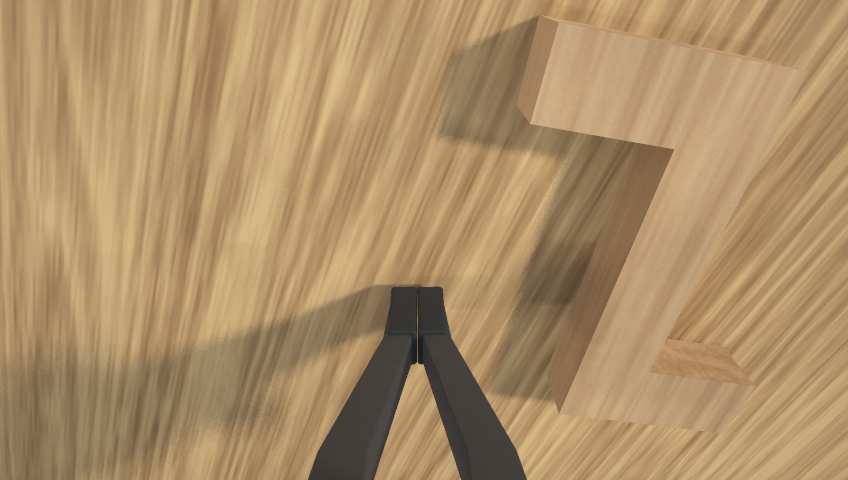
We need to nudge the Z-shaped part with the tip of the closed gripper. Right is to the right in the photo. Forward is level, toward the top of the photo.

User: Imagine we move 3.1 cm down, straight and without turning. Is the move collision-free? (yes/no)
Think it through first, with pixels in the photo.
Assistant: Path of the gripper's tip: [417, 302] to [417, 256]
Height above the table: 0.6 cm to -2.5 cm
After 0.6 cm, a finger hits the table at [393, 278].
Answer: no

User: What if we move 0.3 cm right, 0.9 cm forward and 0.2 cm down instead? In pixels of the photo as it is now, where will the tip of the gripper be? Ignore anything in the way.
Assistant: [425, 277]
